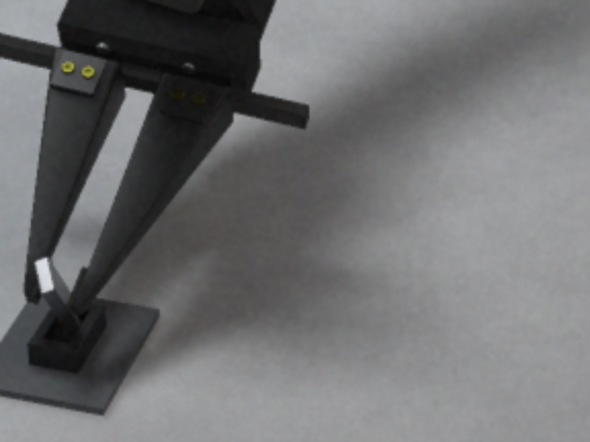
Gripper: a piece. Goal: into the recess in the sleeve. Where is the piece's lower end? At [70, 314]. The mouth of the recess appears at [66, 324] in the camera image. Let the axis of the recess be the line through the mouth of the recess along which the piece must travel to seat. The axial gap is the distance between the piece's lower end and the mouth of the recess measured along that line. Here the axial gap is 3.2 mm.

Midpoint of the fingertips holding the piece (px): [51, 305]
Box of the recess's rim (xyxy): [42, 305, 90, 343]
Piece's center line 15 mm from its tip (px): [56, 293]
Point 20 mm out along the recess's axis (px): [62, 279]
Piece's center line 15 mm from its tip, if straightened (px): [67, 280]
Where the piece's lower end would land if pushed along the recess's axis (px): [71, 321]
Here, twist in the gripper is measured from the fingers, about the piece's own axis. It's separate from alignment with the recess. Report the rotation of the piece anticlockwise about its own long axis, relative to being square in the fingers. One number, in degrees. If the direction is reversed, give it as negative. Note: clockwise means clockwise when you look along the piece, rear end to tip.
32
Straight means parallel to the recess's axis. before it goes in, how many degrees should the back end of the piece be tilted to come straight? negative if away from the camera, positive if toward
-21°
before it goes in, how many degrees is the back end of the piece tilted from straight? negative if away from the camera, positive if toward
+21°
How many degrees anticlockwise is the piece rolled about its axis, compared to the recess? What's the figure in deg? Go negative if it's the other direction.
29
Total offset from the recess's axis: 2.3 mm
